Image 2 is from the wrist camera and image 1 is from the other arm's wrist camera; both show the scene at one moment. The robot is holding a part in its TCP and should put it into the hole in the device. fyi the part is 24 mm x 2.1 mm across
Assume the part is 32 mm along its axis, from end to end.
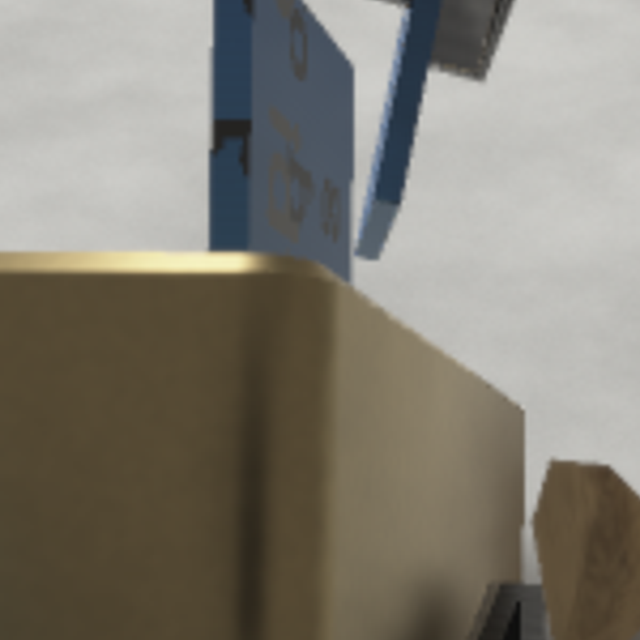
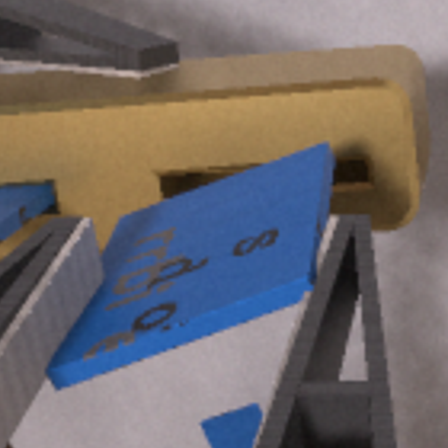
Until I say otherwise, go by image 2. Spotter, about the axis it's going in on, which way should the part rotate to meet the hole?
Clockwise
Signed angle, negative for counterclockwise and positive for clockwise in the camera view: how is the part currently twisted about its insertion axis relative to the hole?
-16°
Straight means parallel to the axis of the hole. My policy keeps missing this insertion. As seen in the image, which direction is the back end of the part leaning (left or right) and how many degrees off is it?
Right, 4 degrees
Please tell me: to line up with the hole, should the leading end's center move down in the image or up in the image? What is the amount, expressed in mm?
Down, 2.3 mm
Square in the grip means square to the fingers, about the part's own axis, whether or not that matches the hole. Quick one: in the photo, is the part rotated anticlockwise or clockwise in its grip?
It's rotated anticlockwise in its grip.
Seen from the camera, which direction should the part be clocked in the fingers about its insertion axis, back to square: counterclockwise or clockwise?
clockwise
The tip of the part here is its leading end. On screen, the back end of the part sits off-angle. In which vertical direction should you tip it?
Up
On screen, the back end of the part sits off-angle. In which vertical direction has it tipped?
Down
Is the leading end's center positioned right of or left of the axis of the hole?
Left
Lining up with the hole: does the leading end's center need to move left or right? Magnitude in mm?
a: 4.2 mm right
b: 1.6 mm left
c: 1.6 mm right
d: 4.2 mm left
c
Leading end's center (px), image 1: (375, 233)
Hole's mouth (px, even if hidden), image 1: (407, 384)
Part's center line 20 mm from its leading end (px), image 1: (421, 2)
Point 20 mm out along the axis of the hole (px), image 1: (410, 144)
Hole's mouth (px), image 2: (263, 180)
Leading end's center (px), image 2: (227, 186)
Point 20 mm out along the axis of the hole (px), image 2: (229, 226)
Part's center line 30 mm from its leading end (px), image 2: (185, 323)
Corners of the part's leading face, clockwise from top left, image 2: (120, 216), (327, 140), (334, 157), (129, 232)
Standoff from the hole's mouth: 12.2 mm
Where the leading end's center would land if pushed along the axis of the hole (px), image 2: (249, 161)
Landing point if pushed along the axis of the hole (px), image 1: (373, 382)
